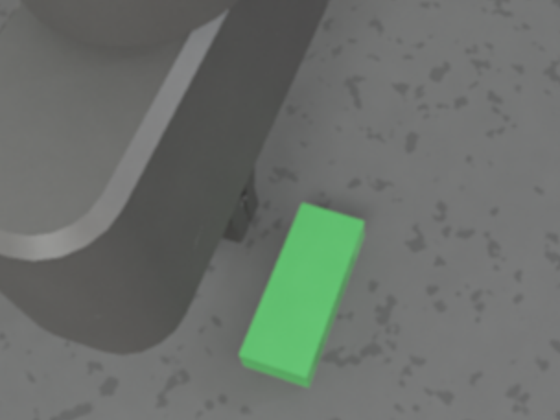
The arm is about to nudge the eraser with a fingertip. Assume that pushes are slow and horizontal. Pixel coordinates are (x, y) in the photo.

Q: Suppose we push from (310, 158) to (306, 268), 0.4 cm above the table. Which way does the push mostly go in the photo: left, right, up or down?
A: down

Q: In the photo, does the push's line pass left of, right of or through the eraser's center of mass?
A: Through it

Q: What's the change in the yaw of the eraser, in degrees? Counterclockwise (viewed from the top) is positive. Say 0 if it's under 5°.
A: 0
